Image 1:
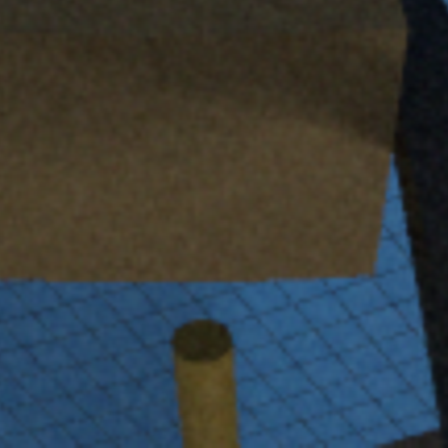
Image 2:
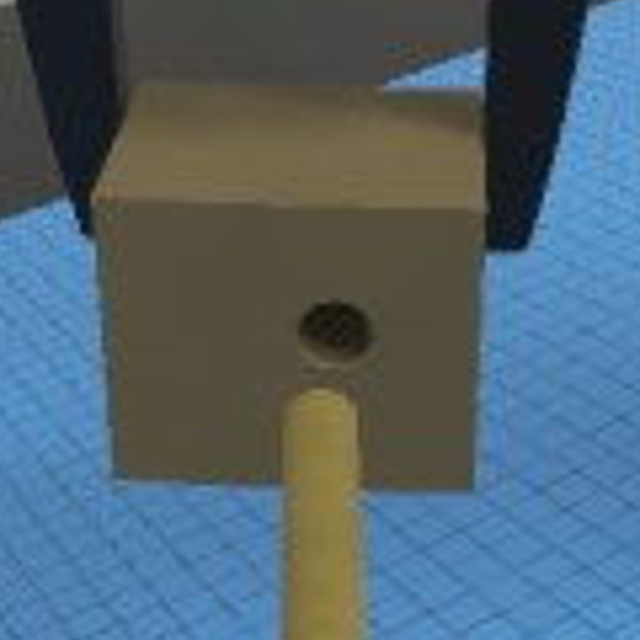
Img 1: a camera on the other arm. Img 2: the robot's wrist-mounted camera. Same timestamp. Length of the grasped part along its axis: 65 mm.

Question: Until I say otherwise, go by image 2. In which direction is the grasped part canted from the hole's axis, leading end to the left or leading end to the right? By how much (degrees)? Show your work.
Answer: Leading end at (320, 419)
20 mm back along its center line: (322, 565)
If it were straight, that would be at (303, 565)
The difference has a component of 18.7 px to the right
At about 13.2 px/mm, that's 18.7 / 13.2 = 1.4 mm
Its back end leans asin(1.4 / 20) = 4° that way, so its leading end points to the left
Final answer: 4 deg left

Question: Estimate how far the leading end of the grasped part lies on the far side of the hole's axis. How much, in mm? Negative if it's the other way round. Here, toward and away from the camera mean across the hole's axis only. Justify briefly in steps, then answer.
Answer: Image 2: leading end at (320, 419), hole at (334, 335)
Image 1: leading end at (201, 341), hole at (203, 173)
Let g be the gap along the axis, d the offset away from image 2's camera, and s the offset to the right in image 2
s ≈ -0.3 mm
In image 2 it looks 7.4 mm out along the axis: 0.53 g + 0.85 d = 7.4
In image 1 it looks 18.3 mm out along the axis: 0.72 g - 0.69 d - 0.1 s = 18.3
Solving: g = 21.1 mm, d = -4.5 mm
Final answer: -4.5

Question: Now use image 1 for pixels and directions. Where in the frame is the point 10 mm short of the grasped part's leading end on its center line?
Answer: (206, 394)

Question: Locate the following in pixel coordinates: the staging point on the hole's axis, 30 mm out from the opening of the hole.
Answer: (198, 358)

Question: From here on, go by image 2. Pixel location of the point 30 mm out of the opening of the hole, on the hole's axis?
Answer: (312, 522)

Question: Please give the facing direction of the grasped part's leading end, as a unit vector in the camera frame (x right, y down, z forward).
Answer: [-0.02, -0.33, 0.94]

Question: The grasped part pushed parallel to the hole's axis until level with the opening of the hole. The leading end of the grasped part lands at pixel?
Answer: (335, 296)

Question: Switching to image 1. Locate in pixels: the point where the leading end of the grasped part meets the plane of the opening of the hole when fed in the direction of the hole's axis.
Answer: (206, 205)
